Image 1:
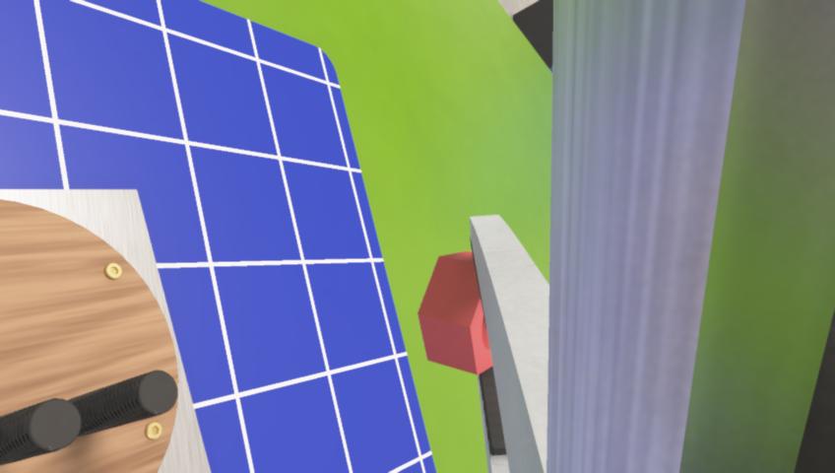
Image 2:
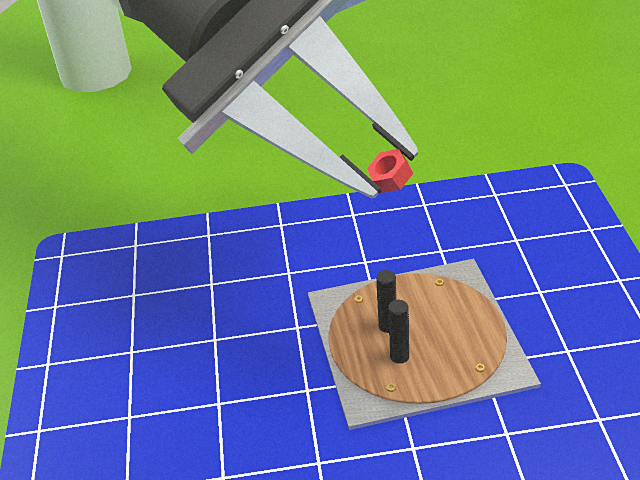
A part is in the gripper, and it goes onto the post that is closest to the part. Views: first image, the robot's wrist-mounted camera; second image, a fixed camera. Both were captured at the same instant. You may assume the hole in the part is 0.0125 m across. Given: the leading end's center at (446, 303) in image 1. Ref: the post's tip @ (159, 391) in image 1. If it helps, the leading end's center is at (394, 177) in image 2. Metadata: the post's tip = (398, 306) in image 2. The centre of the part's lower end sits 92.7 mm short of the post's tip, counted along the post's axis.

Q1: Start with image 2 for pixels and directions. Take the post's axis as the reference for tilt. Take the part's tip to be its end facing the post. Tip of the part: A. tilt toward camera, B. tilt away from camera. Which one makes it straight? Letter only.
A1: A
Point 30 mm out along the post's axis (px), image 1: (231, 369)
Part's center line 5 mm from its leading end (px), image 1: (470, 309)
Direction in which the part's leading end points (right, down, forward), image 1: [-0.85, -0.16, 0.49]
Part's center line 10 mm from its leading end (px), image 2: (385, 165)
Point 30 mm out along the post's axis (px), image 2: (397, 267)
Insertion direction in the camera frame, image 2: [0.07, 0.76, 0.64]
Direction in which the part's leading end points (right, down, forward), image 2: [0.50, 0.57, 0.65]
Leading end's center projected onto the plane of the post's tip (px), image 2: (398, 306)
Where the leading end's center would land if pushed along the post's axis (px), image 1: (159, 391)
